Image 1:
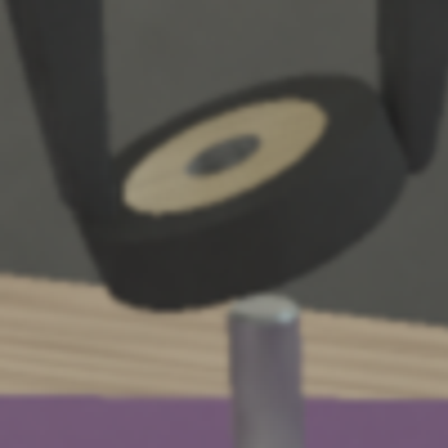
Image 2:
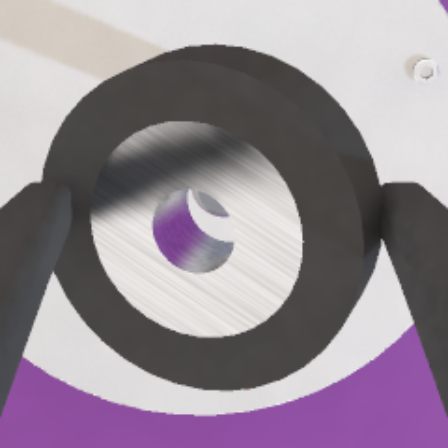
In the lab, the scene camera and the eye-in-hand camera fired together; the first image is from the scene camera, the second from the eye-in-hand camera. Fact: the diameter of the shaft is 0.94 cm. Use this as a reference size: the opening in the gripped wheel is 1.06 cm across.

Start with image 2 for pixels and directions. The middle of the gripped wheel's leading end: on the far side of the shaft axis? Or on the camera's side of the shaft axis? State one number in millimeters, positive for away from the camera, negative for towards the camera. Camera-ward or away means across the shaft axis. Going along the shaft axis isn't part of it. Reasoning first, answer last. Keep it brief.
Image 2: leading end at [225, 203], shaft at [225, 187]
Image 1: leading end at [256, 229], shaft at [263, 305]
Let g be the gap along the axis, d the offset away from image 2's camera, and s the offset to the right in image 2
s ≈ 0.1 mm
In image 2 it looks 2.0 mm out along the axis: 0.34 g + 0.94 d = 2.0
In image 1 it looks 9.8 mm out along the axis: 0.95 g - 0.3 d + 0.12 s = 9.8
Solving: g = 9.8 mm, d = -1.4 mm
=> -1.4

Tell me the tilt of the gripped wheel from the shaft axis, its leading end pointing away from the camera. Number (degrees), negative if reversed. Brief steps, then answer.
Leading end at [225, 203]
10 mm back along its center line: [196, 228]
If it were straight, that would be at [225, 232]
The difference has a component of 2.0 px towards the camera
At about 7.75 px/mm, that's 2.0 / 7.75 = 0.3 mm
Its back end leans asin(0.3 / 10) = 2° that way, so its leading end points away from the camera
=> 2

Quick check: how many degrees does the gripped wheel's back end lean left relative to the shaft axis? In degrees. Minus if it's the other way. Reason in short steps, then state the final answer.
Leading end at [225, 203]
10 mm back along its center line: [196, 228]
If it were straight, that would be at [225, 232]
The difference has a component of 29.1 px left
At about 8.34 px/mm, that's 29.1 / 8.34 = 3.5 mm
Its back end leans asin(3.5 / 10) = 20° that way, so its leading end points right
=> 20
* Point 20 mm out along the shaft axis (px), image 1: [256, 157]
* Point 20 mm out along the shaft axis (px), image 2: [225, 244]
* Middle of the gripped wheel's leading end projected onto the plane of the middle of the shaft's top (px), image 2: [225, 177]
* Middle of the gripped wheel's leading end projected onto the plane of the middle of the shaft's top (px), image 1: [259, 302]
